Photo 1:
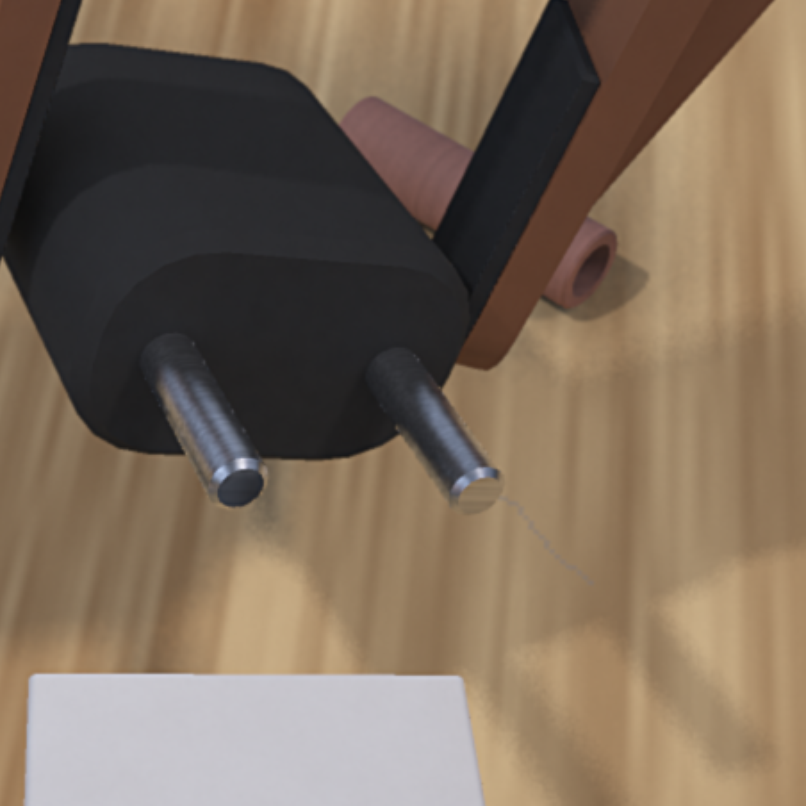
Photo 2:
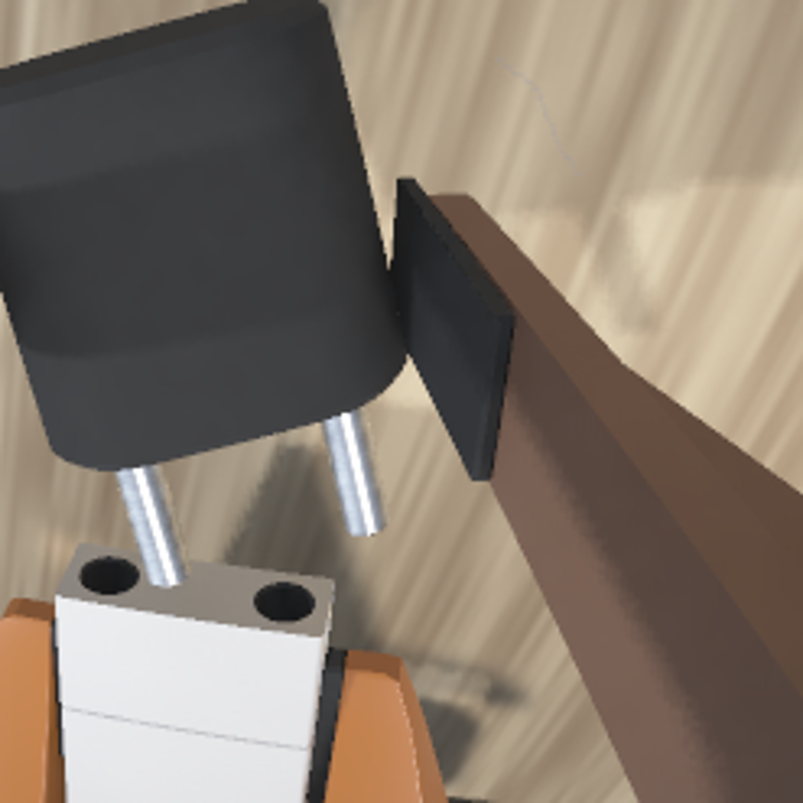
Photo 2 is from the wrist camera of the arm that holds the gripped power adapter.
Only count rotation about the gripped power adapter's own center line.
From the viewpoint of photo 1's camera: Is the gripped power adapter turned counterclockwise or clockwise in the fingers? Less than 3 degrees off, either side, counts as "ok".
ok
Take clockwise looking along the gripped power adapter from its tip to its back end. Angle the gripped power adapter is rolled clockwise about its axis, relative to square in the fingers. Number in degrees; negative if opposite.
-1
